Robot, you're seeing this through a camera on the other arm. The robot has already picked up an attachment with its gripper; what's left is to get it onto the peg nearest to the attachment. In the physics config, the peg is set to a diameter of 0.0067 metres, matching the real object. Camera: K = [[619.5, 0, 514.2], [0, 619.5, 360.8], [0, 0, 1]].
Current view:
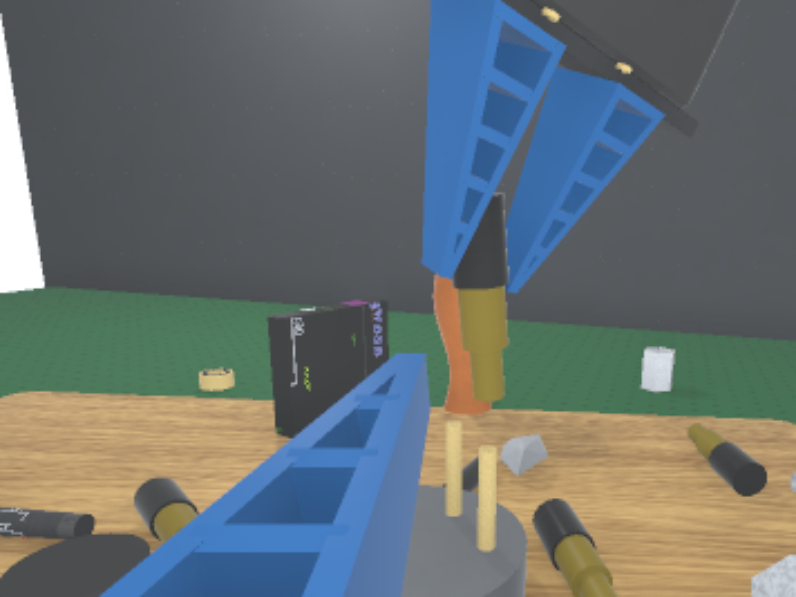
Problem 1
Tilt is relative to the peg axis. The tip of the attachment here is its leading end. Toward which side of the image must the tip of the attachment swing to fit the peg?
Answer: Left
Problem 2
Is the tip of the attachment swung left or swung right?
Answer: It's swung right.
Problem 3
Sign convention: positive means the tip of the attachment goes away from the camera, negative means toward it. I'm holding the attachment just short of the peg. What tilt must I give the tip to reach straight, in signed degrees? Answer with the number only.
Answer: -4.7
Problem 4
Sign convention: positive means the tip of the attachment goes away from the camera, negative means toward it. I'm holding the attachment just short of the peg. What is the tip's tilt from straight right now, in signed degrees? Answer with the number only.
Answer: 4.7
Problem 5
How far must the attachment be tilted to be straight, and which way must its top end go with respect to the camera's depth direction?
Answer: 4.7 degrees, top end away from the camera
